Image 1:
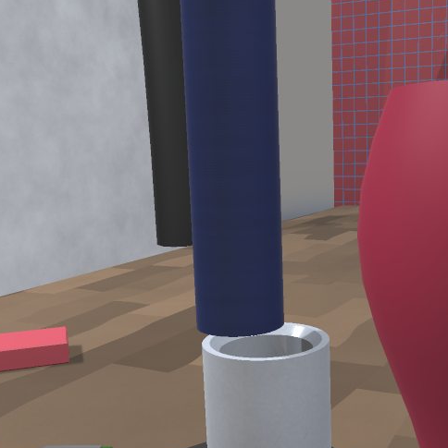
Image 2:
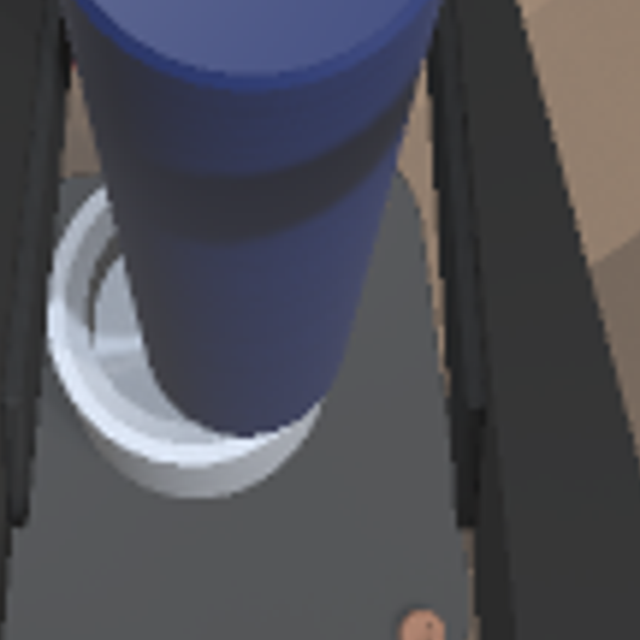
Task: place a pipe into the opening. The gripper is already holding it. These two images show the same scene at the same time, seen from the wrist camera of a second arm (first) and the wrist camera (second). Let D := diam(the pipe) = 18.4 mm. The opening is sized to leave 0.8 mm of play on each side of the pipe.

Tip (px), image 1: (240, 324)
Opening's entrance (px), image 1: (266, 339)
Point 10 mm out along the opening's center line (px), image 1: (264, 293)
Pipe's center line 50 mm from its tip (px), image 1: (231, 81)
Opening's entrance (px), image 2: (194, 302)
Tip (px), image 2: (245, 325)
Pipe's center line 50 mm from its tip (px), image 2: (246, 228)
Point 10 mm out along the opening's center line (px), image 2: (193, 285)
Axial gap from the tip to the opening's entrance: 3.6 mm
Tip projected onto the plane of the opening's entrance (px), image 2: (245, 331)
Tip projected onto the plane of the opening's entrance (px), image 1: (241, 340)
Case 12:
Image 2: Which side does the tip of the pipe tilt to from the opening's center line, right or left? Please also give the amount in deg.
0°
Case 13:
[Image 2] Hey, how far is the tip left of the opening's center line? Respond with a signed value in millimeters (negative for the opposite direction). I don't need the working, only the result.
-4.7
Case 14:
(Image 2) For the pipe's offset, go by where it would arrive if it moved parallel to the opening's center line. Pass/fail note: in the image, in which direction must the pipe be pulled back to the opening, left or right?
Left
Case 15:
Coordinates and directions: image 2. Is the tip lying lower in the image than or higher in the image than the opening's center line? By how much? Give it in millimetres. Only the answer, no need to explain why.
Lower, 2.4 mm
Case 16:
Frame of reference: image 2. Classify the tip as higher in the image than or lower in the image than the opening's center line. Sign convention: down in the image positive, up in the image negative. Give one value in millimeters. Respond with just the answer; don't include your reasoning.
2.4
